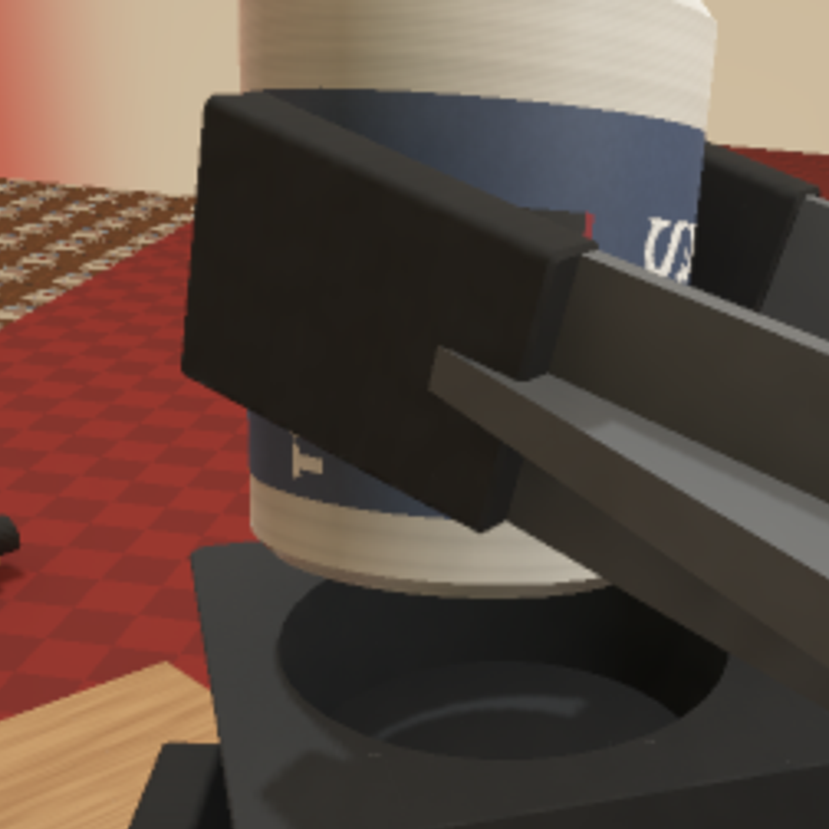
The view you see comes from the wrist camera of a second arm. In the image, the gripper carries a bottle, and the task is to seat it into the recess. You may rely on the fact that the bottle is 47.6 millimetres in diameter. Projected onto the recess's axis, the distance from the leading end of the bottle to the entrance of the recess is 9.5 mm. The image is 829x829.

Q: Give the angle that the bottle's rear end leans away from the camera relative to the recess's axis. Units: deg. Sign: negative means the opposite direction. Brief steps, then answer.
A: If it were straight, the bottle would be seen about 65° from end-on
It's seen about 76° from end-on
Its rear end leans 76 - 65 = 11° away from the camera, so its leading end points toward the camera
So: 11
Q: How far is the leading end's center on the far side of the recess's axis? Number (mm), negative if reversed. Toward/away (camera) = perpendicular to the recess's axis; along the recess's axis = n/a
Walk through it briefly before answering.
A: Leading end at [455, 546], recess at [504, 632]
Gap along the axis ≈ 9.5 mm
Pushed straight in, it lands at [457, 617]
Its miss has a component of 14.4 px away from the camera
Scale that way ≈ 3.95 px/mm
Offset = 14.4 / 3.95 = 3.6 mm
So: 3.6
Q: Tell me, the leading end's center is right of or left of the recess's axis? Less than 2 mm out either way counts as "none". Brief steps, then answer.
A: Leading end at [455, 546], recess at [504, 632]
Gap along the axis ≈ 9.5 mm
Pushed straight in, it lands at [457, 617]
Its miss has a component of 46.9 px left
Scale that way ≈ 8.18 px/mm
Offset = 46.9 / 8.18 = 5.7 mm
So: Left
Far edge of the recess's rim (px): [500, 537]
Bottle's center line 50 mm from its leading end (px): [478, 59]
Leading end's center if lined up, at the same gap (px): [504, 560]
